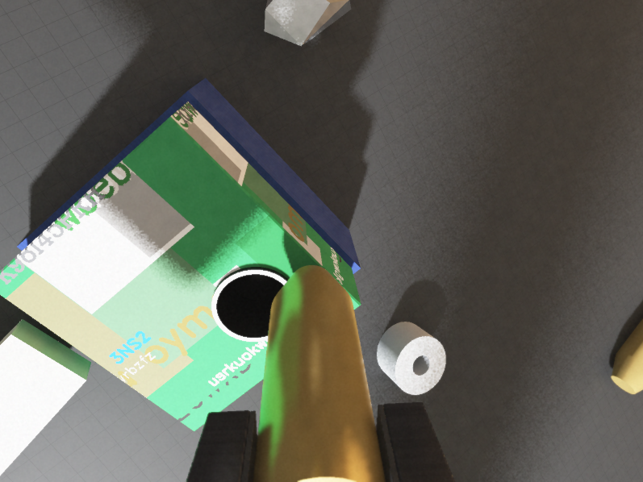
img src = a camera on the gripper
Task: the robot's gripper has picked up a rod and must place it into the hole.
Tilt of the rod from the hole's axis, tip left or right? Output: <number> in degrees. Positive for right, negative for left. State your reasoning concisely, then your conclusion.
Tip at (311, 284)
50 mm back along its center line: (316, 410)
If it were straight, that would be at (322, 409)
The difference has a component of 6.8 px left
At about 4.43 px/mm, that's 6.8 / 4.43 = 1.5 mm
Its back end leans asin(1.5 / 50) = 2° that way, so its tip points right
So: 2
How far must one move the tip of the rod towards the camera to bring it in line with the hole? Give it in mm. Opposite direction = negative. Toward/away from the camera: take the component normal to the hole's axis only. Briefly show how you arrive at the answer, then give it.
Tip at (311, 284), hole at (255, 307)
Gap along the axis ≈ 3.2 mm
Pushed straight in, it lands at (310, 278)
Its miss has a component of 27.2 px towards the camera
Scale that way ≈ 2.51 px/mm
Offset = 27.2 / 2.51 = 10.8 mm
So: -10.8
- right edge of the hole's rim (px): (293, 306)
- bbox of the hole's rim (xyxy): [216, 274, 293, 337]
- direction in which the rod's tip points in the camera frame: [-0.07, -0.33, 0.94]
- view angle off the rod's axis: 33 degrees
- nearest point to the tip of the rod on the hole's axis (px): (254, 312)
